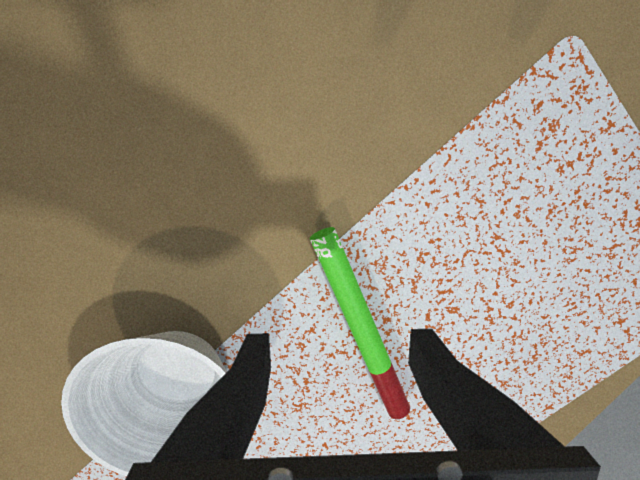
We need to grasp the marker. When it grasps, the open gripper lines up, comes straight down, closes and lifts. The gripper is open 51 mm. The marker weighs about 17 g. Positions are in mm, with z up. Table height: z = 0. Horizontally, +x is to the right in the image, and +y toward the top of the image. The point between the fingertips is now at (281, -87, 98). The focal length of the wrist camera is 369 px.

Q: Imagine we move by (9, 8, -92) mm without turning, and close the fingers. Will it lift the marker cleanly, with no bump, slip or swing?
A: Yes

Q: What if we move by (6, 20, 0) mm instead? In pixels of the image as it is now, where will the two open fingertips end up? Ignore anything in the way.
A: (283, 301) and (429, 298)

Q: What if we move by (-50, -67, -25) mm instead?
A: (177, 440) and (283, 436)

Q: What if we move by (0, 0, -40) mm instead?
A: (278, 299) and (387, 297)

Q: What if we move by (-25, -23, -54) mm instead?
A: (234, 327) and (332, 325)
